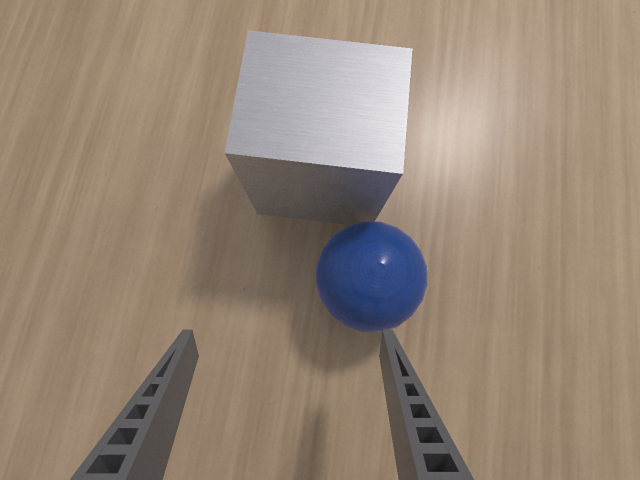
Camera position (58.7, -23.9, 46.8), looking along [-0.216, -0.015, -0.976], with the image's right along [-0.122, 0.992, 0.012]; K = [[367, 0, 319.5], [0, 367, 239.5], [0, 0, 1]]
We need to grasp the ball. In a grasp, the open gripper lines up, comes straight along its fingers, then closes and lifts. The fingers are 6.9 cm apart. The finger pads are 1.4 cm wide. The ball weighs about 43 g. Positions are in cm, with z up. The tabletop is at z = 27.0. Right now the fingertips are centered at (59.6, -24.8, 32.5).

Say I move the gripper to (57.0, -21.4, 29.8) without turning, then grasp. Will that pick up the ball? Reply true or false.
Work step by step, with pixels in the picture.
Open fingertips: (299, 290) and (448, 290)
Their height above the table: 2.8 cm
Way in: clear.
The fingers overlap it by 1.9 cm from their tips.
Width at the pads: 4.9 cm
Once gripped, the pads press on it about 15° from head-on.
Weight: about 43 g
Center of mass: (370, 276)
The pads can hold that.
Answer: true
